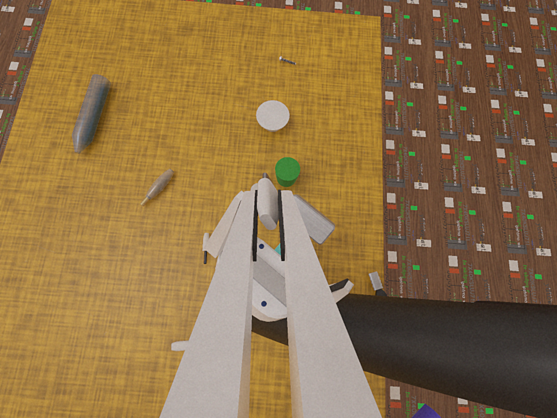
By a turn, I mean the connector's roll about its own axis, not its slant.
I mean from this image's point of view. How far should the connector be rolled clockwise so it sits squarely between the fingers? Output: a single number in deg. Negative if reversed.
30
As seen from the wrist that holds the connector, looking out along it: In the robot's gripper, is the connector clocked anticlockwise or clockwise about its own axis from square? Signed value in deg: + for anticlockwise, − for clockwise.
30
